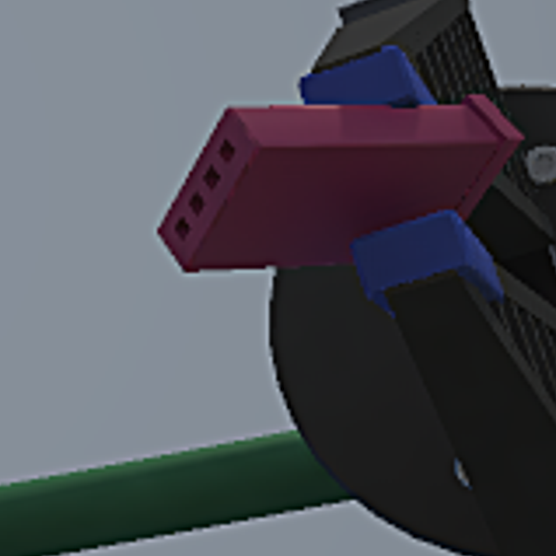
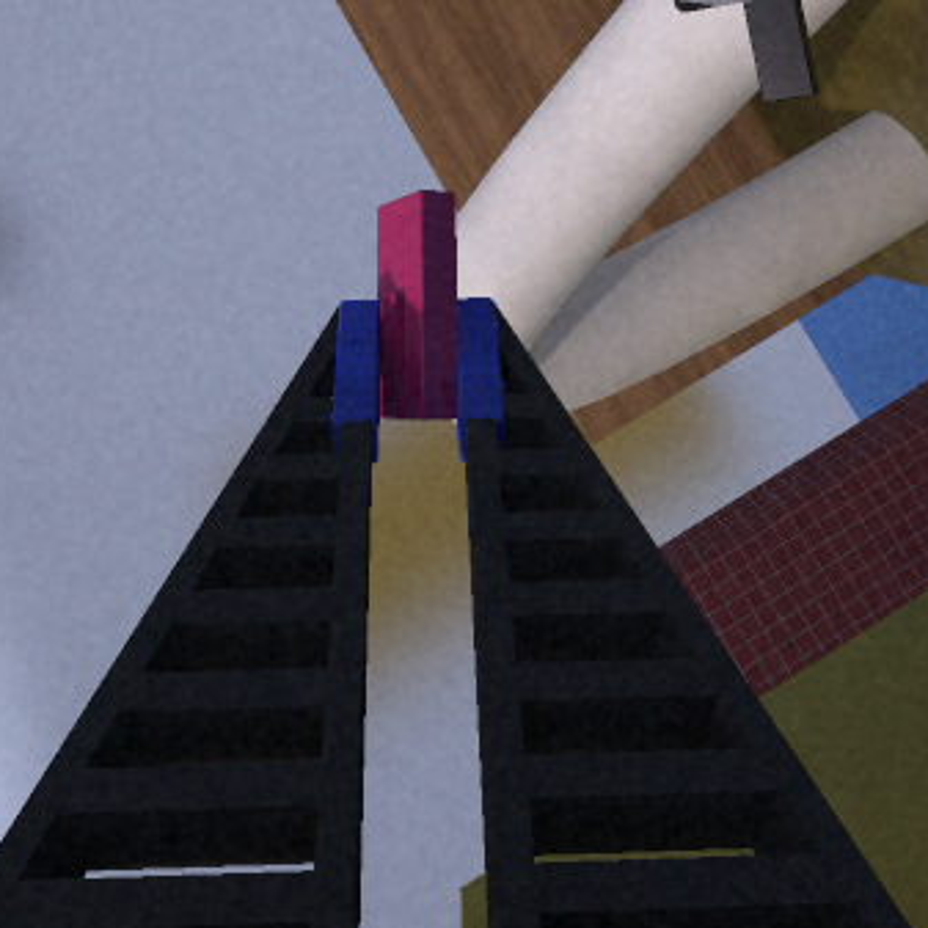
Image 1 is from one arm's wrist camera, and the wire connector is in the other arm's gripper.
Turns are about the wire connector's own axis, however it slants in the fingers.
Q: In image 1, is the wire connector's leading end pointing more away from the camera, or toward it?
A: Toward
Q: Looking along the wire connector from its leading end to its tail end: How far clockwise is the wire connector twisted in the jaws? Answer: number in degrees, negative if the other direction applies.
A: -25
